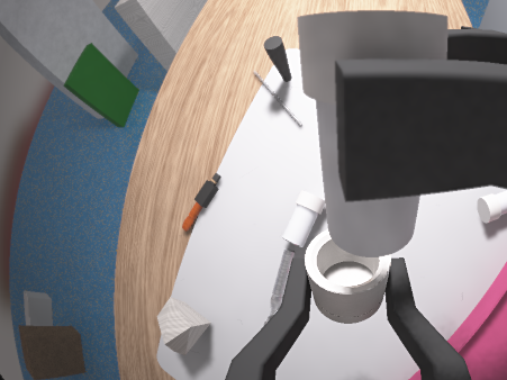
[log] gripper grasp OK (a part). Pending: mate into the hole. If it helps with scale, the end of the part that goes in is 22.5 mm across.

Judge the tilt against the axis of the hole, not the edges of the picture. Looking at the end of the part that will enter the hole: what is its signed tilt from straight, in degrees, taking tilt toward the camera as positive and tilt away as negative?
3°
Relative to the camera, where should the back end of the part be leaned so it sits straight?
Toward the camera
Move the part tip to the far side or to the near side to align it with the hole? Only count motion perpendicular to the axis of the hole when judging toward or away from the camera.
far side
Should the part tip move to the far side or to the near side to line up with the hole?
far side
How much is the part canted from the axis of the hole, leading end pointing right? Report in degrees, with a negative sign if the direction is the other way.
1
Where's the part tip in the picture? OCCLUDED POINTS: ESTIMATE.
[371, 226]
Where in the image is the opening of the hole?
[347, 256]
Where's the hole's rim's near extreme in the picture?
[346, 283]
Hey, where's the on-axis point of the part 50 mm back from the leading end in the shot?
[372, 15]
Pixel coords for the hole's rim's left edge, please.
[316, 254]
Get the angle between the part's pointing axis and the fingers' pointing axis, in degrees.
91°
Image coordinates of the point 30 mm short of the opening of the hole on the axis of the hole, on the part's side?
[347, 201]
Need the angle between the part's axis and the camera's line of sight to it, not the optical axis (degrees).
45°
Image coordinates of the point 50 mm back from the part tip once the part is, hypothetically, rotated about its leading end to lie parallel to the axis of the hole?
[380, 15]
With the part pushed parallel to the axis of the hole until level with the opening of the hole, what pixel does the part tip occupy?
[365, 287]
